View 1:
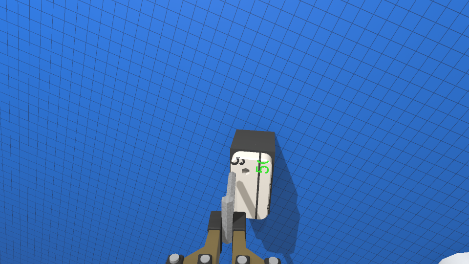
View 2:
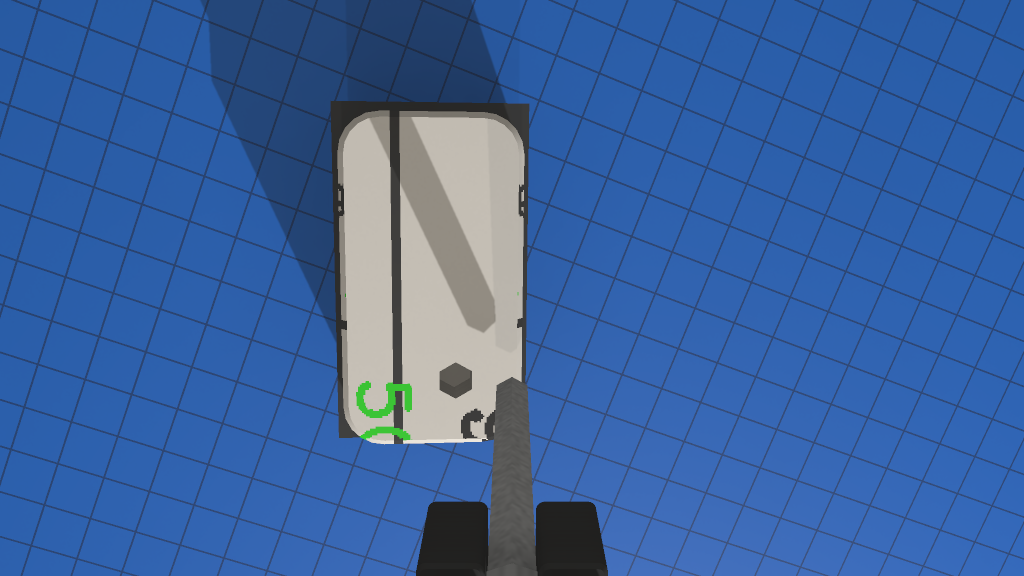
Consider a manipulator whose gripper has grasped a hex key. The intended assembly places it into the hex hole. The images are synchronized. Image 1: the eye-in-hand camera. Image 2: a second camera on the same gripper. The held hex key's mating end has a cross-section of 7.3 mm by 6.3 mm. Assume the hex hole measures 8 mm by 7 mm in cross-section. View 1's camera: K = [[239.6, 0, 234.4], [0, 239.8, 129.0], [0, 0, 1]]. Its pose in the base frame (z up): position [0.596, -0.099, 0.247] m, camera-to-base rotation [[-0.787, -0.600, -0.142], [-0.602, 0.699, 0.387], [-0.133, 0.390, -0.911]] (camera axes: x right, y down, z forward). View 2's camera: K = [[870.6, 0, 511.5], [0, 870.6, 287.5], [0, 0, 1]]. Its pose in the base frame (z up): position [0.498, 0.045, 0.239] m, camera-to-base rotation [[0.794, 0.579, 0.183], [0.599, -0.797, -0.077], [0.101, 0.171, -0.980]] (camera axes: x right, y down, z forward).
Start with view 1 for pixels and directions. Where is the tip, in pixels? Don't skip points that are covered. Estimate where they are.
(232, 174)

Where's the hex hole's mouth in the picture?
(245, 171)

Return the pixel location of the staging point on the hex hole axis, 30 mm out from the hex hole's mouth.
(242, 191)

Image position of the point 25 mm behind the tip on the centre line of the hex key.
(231, 190)

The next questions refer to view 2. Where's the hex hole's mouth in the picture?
(455, 380)

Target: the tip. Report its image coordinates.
(512, 392)

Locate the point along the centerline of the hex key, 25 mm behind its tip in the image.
(512, 443)

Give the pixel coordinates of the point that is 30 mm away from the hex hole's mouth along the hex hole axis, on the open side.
(462, 426)

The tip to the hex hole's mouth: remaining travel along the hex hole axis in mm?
8 mm

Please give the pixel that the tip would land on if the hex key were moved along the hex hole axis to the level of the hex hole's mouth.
(508, 382)

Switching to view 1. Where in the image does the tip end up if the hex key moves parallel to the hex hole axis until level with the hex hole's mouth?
(233, 170)

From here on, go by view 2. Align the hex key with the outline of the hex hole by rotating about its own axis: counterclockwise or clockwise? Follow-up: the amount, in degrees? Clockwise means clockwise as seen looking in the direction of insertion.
Clockwise, 1°

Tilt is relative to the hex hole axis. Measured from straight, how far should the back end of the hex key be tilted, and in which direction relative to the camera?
3°, toward the camera

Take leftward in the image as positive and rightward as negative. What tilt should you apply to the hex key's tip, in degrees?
7°

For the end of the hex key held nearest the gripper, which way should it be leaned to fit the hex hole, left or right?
right

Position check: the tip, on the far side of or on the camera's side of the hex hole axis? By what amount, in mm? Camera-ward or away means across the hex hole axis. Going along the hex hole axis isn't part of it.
Far side, 3 mm
